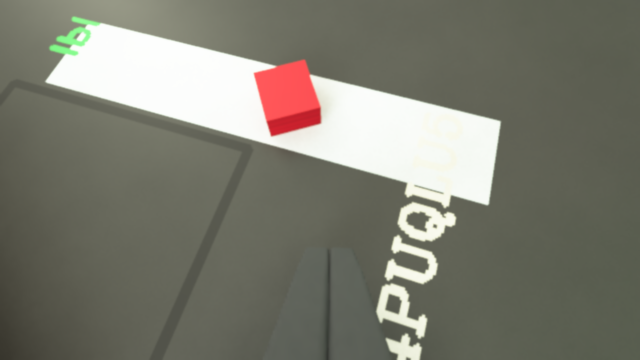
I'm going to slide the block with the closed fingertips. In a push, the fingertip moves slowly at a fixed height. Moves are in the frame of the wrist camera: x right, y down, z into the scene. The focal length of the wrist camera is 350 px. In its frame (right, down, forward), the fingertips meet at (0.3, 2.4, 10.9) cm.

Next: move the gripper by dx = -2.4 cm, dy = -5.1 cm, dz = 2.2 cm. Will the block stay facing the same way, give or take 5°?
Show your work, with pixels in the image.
The push goes from (329, 258) to (264, 107).
In the image, it goes mostly up.
The center of mass is at (287, 98).
The push's line passes left of the center of mass.
Pushing up, left of the center of mass, turns it clockwise.
Answer: No.
